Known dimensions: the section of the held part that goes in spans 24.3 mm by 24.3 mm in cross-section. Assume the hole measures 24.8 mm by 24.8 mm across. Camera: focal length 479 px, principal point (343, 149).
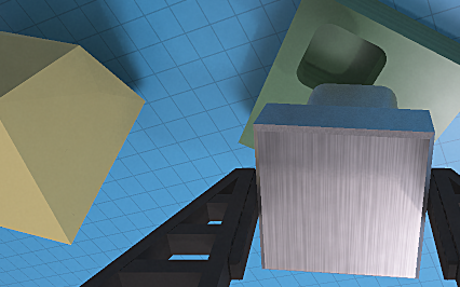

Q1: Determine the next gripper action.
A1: Tilt the held part's tail end 14° farther from the camera, pivoting on its tip. Turn it 26° clockwise, as seen from its tail end. Shift the held part 6.9 mm left and 1.7 mm closer to the camera. Then push it straight in.
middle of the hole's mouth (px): (340, 66)
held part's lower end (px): (352, 125)
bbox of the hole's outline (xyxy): [291, 17, 392, 110]
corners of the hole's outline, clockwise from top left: (321, 17), (392, 53), (357, 110), (291, 79)
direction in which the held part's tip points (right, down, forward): [0.07, -0.42, 0.91]
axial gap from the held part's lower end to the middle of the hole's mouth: 28.6 mm
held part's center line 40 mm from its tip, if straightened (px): (335, 232)
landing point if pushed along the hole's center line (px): (360, 75)
